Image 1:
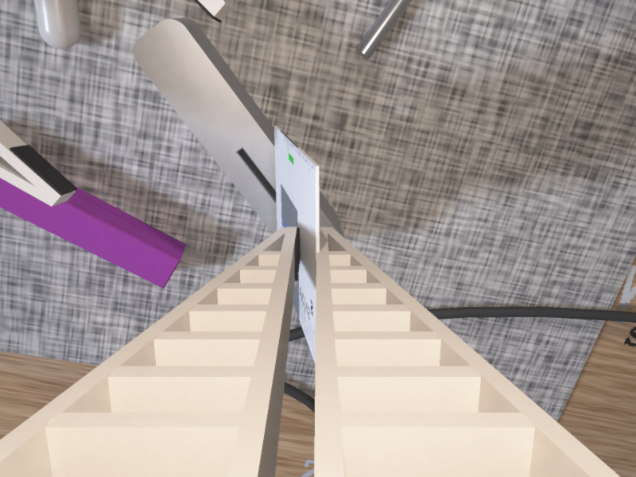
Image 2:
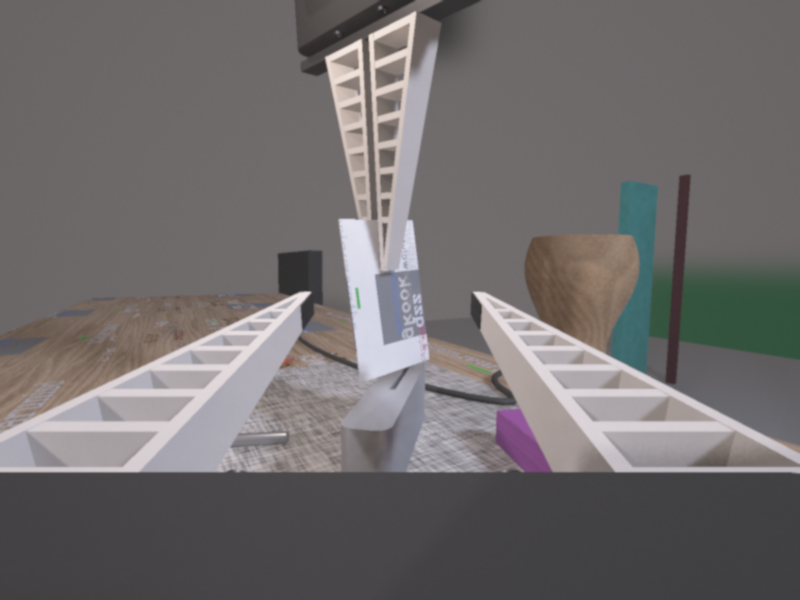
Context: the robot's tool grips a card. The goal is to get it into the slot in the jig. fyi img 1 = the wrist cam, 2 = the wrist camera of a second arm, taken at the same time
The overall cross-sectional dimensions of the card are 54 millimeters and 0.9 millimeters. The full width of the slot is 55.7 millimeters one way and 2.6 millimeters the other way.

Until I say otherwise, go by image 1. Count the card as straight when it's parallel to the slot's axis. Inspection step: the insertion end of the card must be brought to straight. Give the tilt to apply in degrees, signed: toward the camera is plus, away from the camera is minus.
4.2°
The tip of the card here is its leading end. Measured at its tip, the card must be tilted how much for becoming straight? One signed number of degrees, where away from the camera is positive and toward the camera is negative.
-4.2°
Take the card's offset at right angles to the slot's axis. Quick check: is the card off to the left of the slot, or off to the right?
It's off to the left.
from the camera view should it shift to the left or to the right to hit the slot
to the right
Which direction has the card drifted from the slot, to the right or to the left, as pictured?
It has drifted to the left.
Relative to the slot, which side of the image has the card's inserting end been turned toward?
Left
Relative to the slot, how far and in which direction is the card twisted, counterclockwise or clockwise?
It's twisted 35.1° clockwise.
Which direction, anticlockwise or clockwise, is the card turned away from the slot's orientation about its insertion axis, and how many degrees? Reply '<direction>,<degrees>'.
clockwise,35.1
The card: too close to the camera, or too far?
Too close
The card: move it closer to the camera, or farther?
Farther
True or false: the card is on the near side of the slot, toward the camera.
True
